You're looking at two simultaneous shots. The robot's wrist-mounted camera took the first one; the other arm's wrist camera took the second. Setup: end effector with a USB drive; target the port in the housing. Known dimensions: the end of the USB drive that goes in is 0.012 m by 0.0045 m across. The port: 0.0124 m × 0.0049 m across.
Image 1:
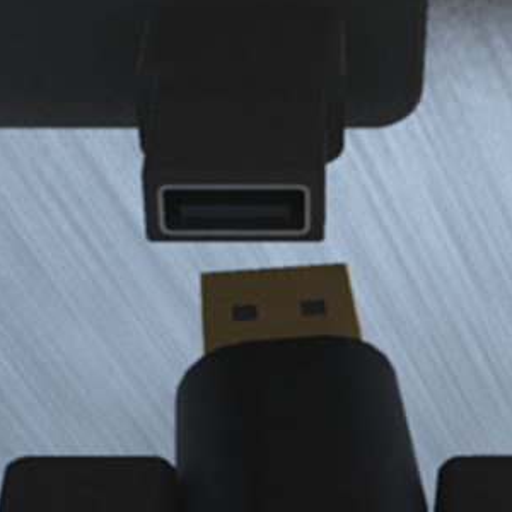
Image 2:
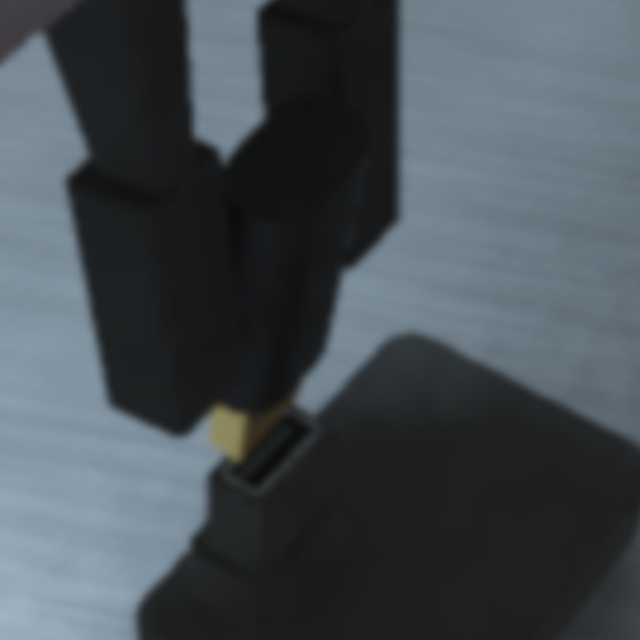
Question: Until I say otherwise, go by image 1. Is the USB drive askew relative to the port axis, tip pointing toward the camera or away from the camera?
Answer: Away

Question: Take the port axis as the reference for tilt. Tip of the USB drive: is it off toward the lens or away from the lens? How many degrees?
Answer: Away from the lens, 10°

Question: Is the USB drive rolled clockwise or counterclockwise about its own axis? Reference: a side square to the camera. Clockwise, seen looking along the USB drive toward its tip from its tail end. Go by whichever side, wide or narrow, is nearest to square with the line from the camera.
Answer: Clockwise

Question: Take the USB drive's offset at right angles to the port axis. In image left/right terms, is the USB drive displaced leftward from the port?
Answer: No

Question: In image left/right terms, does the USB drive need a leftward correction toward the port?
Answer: Yes

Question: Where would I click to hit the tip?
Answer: (273, 288)

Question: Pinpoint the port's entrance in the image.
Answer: (234, 209)

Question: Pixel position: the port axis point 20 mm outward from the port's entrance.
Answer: (220, 397)

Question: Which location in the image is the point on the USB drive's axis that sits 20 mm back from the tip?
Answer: (296, 472)

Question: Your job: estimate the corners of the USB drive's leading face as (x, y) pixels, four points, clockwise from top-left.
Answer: (198, 270), (347, 260), (347, 306), (200, 317)

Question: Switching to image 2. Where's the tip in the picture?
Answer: (254, 417)

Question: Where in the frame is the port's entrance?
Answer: (271, 450)

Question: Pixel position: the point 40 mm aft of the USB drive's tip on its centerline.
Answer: (291, 190)

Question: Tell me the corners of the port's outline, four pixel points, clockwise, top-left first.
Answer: (285, 409), (318, 428), (257, 492), (224, 473)

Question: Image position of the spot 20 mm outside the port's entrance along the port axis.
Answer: (276, 330)

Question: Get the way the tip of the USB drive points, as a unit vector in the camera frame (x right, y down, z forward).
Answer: [-0.07, 0.36, 0.93]

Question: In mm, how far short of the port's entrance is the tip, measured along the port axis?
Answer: 9.2 mm

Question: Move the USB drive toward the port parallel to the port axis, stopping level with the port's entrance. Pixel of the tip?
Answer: (253, 469)

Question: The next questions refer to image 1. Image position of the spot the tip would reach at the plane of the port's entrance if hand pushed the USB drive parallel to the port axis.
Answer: (276, 209)

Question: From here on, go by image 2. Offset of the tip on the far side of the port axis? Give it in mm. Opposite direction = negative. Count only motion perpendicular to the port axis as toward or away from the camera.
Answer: -3.0
